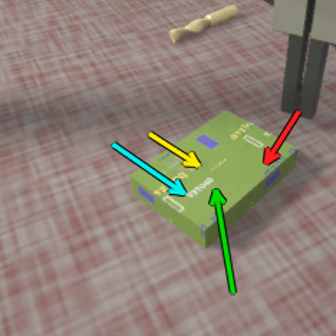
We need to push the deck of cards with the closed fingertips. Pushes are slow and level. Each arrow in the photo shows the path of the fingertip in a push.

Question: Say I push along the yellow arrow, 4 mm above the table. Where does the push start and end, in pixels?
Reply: From [150, 134] to [197, 164]

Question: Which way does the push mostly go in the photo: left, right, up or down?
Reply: right

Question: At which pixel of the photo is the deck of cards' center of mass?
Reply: [216, 171]

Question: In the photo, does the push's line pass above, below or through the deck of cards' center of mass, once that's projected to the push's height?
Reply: Through it

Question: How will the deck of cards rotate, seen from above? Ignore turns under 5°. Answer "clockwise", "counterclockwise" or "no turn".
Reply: no turn
